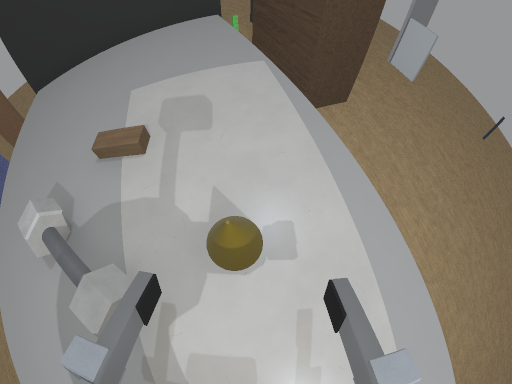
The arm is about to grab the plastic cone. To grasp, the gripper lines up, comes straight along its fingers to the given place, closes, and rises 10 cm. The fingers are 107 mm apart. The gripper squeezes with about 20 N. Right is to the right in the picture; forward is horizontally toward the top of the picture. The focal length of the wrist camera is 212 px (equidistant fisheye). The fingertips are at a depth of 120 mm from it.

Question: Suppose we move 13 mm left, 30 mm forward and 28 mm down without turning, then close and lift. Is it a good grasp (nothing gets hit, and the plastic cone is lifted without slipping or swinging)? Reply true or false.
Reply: false

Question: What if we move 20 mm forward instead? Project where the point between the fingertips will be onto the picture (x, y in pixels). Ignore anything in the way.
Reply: (241, 259)

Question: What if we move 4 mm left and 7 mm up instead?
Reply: (233, 291)
